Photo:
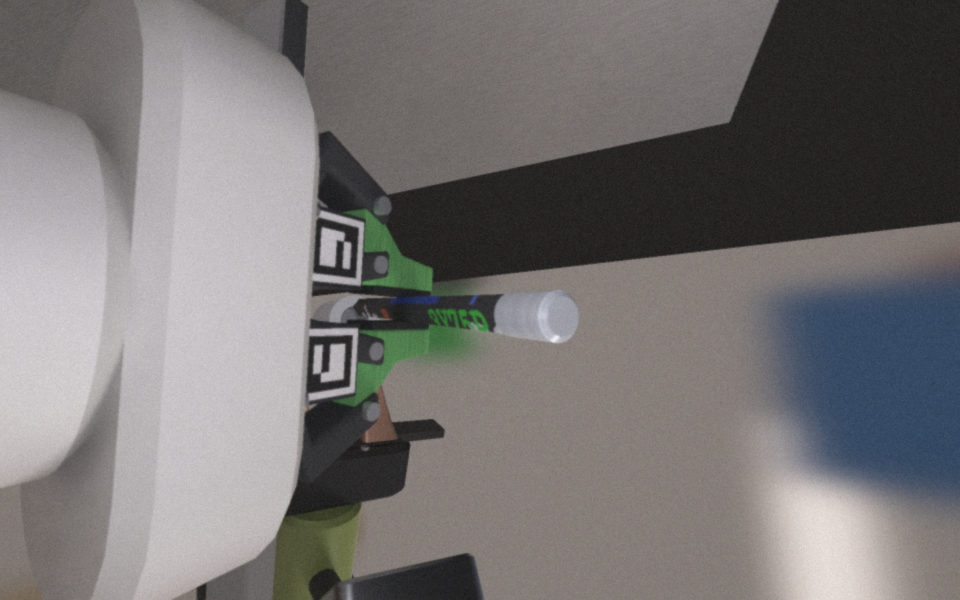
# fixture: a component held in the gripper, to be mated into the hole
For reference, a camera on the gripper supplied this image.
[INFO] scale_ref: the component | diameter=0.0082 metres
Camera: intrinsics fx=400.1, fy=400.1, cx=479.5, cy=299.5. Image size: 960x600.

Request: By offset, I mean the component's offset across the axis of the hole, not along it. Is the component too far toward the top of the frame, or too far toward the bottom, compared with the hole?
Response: Too far toward the top
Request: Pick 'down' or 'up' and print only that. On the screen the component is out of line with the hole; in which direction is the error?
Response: up
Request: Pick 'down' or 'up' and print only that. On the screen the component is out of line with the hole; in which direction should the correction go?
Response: down
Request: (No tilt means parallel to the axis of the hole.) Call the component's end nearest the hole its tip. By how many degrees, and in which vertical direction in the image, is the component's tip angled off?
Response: 3° up
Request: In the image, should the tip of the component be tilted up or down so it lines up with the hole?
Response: down
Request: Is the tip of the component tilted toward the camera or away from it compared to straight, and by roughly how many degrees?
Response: Away from the camera, 4°
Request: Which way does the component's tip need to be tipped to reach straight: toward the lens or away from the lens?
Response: Toward the lens, by 4°.
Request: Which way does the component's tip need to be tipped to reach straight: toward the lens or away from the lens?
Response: Toward the lens, by 4°.
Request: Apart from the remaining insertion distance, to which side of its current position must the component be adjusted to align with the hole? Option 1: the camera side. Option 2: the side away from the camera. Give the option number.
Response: 2
